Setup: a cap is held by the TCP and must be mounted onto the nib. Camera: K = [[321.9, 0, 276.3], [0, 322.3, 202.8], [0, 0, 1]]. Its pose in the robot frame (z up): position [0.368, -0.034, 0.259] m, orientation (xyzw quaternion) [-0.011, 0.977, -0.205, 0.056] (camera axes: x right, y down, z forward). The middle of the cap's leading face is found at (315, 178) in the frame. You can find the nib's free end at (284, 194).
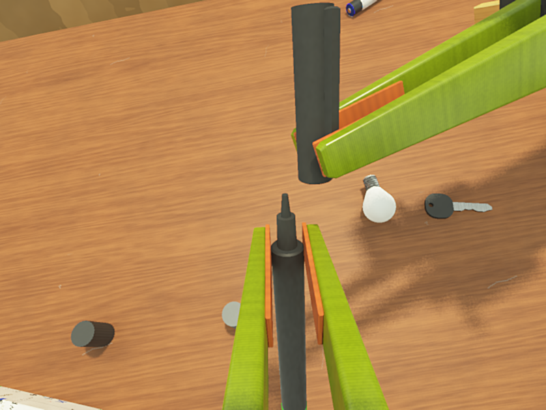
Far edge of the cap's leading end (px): (314, 172)
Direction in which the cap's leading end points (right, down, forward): [0.07, 0.90, 0.42]
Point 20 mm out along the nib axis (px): (282, 129)
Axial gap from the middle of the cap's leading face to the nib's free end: 0.28 cm
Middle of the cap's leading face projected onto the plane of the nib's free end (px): (315, 186)

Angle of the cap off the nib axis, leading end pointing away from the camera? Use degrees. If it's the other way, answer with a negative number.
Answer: -1

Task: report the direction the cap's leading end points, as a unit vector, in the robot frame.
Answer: [-0.02, 0.66, -0.75]

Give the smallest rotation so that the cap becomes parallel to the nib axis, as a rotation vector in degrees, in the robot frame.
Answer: [-1, -1, -1]

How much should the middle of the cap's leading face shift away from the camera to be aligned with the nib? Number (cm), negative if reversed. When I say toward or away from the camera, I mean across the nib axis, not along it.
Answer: -0.55

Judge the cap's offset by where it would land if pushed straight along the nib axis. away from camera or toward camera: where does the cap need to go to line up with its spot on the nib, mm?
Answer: toward camera, 5.5 mm

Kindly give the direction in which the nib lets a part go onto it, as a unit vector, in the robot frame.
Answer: [0.00, 0.64, -0.77]

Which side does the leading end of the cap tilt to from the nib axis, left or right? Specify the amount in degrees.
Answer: 1° right

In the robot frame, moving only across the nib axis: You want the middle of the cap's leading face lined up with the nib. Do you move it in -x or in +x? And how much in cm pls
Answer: 0.94 cm +x
